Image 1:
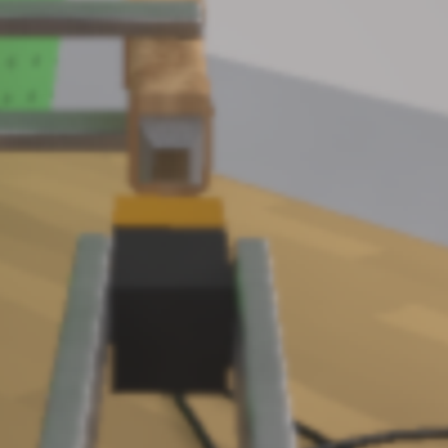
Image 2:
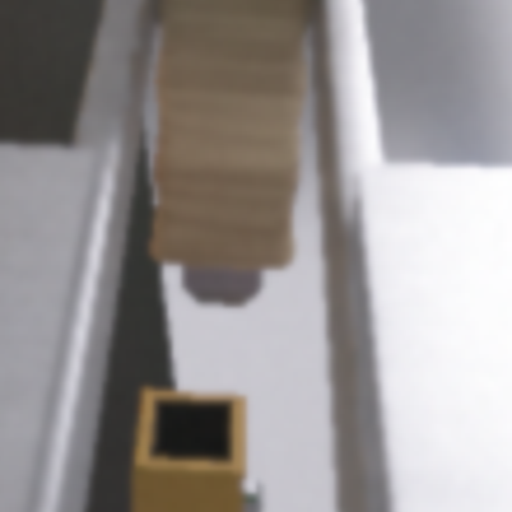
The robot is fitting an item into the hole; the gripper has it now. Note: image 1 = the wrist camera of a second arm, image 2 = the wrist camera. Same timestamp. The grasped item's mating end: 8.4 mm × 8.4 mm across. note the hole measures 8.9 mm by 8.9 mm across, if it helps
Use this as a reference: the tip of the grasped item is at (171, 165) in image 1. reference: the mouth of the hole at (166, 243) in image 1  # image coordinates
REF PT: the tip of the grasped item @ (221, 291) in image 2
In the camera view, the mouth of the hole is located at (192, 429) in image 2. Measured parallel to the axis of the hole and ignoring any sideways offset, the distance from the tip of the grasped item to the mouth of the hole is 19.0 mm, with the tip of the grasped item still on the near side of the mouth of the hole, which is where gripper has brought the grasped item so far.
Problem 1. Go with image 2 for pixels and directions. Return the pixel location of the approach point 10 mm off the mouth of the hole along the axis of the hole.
(194, 361)
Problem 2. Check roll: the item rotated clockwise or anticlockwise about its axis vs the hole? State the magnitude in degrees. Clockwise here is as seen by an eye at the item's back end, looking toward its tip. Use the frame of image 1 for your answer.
0.0 degrees
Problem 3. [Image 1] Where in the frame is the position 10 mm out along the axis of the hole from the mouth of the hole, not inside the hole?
(164, 210)
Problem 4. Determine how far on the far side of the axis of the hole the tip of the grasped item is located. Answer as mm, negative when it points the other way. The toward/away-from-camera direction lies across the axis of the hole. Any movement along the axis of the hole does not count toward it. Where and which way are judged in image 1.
-2.4
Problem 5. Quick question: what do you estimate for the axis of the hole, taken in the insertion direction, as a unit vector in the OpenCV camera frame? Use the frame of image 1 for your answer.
[-0.01, 0.41, -0.91]
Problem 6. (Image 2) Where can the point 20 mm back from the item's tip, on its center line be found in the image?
(228, 135)
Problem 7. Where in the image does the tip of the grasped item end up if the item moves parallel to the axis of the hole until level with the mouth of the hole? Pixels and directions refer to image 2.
(214, 423)
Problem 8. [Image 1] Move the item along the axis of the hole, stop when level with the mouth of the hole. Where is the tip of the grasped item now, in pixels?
(175, 224)
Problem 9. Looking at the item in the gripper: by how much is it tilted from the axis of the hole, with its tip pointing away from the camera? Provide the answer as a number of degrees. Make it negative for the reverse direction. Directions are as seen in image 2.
0.0
